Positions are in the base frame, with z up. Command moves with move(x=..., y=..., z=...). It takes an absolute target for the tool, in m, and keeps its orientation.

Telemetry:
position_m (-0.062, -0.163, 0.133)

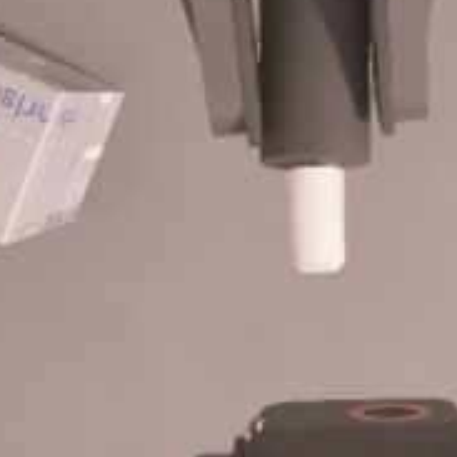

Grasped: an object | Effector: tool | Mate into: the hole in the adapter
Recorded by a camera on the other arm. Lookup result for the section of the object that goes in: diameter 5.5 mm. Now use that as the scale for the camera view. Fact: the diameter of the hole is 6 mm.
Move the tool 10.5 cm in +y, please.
move(x=-0.062, y=-0.058, z=0.133)
